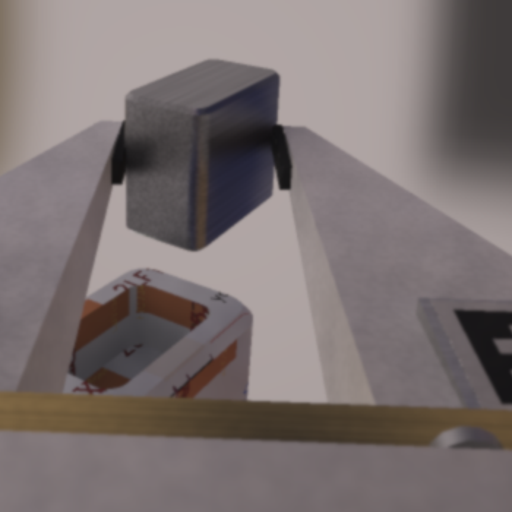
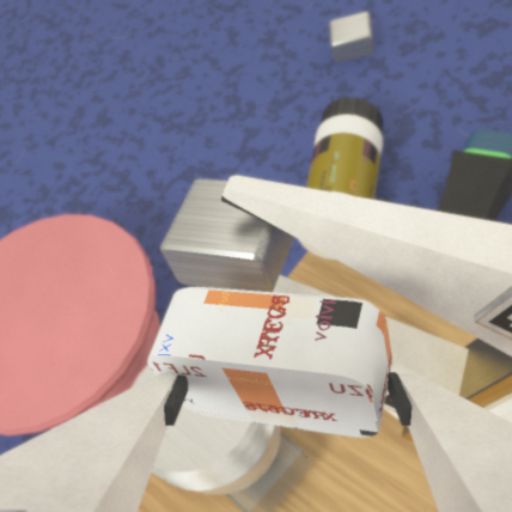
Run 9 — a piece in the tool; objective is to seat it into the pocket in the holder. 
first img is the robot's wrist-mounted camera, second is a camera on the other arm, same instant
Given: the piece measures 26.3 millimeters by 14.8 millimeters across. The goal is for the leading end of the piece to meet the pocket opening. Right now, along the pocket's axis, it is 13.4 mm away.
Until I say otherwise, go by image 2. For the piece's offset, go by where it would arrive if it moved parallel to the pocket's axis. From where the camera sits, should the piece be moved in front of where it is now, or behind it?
in front
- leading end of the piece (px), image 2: [215, 272]
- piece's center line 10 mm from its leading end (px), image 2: [230, 240]
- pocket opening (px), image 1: [127, 330]
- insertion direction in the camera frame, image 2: [-0.24, 0.86, -0.45]
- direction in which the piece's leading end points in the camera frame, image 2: [-0.30, 0.84, -0.45]
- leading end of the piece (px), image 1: [202, 212]
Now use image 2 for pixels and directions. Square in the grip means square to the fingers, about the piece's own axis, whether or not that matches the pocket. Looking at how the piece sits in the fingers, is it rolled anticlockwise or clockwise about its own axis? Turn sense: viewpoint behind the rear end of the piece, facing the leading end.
clockwise
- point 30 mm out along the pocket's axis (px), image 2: [309, 219]
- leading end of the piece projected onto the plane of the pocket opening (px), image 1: [198, 284]
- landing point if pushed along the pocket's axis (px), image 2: [198, 319]
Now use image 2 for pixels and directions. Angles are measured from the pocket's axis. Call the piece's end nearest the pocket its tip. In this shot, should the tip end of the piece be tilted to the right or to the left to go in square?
It should be tilted to the right.
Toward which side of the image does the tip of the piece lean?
Left
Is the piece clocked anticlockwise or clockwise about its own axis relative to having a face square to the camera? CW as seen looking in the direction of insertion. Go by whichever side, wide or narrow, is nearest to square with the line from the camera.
clockwise
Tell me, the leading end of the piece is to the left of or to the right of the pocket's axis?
left
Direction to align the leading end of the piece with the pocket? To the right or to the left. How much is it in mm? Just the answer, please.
16.8 mm right
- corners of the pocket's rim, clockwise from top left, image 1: [26, 354], [138, 281], [217, 310], [113, 394]
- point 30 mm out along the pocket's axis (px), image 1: [131, 144]
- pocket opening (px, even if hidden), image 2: [277, 324]
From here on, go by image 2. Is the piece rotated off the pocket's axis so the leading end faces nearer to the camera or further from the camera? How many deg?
0.8° further
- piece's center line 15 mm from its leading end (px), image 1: [205, 128]
